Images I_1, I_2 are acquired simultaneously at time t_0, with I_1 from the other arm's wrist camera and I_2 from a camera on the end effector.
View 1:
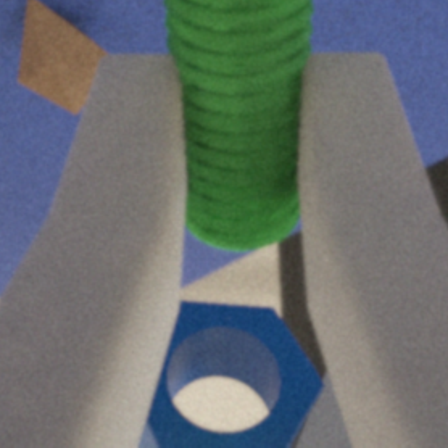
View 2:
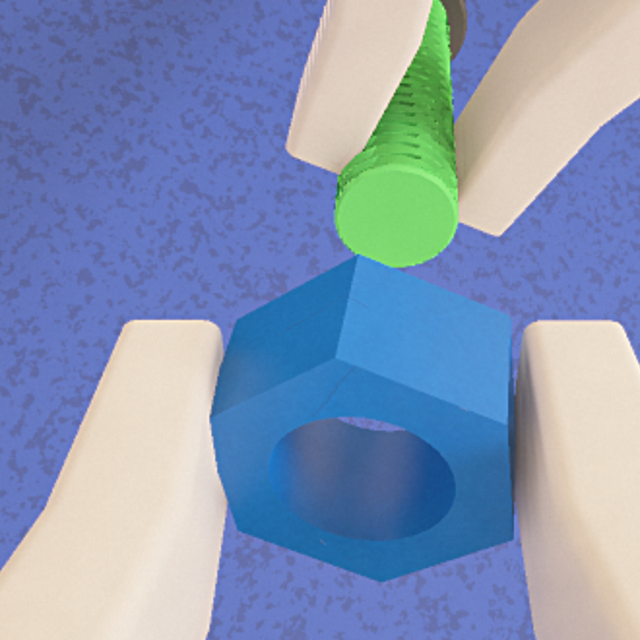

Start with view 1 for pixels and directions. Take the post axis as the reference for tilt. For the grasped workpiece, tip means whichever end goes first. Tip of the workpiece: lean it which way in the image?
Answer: Left

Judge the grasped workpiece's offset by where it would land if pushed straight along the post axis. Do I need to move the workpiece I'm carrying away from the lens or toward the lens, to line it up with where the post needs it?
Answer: I need to move it away from the lens.

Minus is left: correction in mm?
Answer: 3 mm

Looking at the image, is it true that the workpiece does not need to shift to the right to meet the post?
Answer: No

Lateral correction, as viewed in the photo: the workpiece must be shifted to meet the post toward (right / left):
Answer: Right

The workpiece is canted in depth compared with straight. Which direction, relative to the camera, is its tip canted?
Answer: Toward the camera

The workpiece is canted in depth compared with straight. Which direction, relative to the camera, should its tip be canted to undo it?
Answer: Away from the camera

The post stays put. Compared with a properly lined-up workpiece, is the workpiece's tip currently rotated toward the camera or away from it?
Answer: The tip is rotated 2° toward the camera.
